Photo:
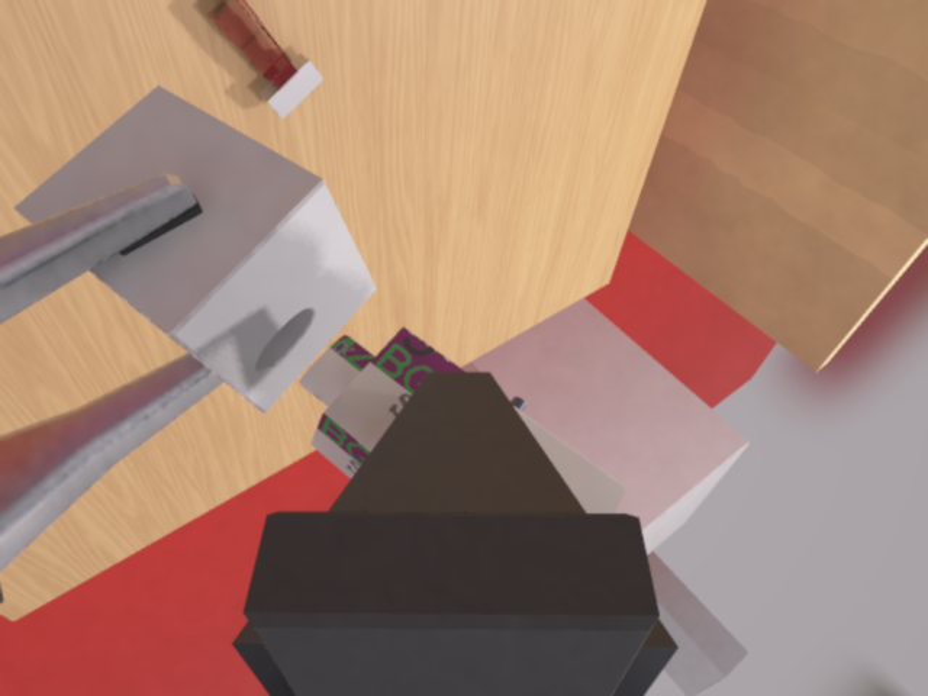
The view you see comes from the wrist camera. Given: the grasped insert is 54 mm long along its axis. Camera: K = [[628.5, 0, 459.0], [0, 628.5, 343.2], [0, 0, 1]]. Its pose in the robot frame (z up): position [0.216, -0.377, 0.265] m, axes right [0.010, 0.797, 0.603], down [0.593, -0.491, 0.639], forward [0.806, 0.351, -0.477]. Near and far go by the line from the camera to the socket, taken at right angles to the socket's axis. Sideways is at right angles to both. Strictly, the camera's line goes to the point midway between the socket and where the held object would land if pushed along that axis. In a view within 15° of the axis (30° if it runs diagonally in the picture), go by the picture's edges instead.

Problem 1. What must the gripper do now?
Swing the grasped insert's rear end 2.1° up in the image and 20.3° towards the camera, pivoting on its leading end. Turn it 19.0° counterclockwise, as seen from its rear end. Move the grasped insert 1 mm down in the image and 2 mm away from the camera. Then guide it straight in.
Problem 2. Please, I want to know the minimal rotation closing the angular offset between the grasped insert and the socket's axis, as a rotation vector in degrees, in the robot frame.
[5, -19, 5]
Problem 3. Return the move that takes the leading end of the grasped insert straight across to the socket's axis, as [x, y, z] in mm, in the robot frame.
[2.5, -0.4, 0.1]
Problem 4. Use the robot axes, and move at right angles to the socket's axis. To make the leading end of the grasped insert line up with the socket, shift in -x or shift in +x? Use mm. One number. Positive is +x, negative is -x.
2
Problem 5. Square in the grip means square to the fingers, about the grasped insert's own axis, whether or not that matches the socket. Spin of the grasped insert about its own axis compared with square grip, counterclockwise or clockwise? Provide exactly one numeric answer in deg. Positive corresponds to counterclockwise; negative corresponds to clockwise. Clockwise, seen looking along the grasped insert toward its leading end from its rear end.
1.4
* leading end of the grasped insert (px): (322, 357)
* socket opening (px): (286, 339)
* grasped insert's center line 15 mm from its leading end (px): (392, 412)
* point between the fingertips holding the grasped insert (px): (459, 444)
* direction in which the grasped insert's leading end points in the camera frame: [-0.79, -0.61, 0.04]
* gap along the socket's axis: 10 mm
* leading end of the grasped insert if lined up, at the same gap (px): (323, 367)
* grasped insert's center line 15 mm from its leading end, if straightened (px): (388, 404)
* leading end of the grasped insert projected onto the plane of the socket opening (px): (284, 330)
